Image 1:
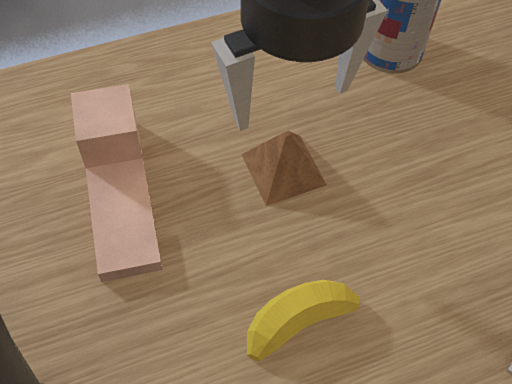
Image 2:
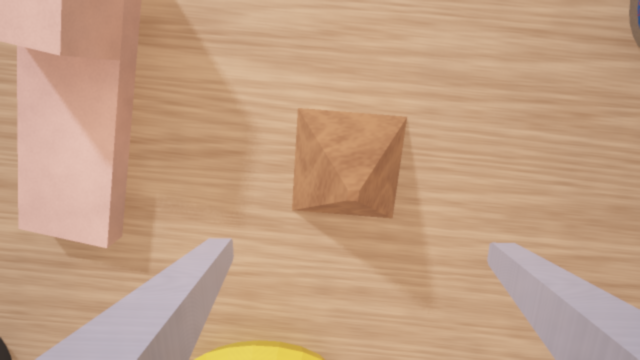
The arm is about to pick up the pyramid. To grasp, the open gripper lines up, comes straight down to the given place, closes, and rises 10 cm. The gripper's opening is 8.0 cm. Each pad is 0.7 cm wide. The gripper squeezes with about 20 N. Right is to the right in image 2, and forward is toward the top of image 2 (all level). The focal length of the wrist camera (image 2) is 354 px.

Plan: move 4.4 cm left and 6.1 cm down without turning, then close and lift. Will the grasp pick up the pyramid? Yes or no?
No
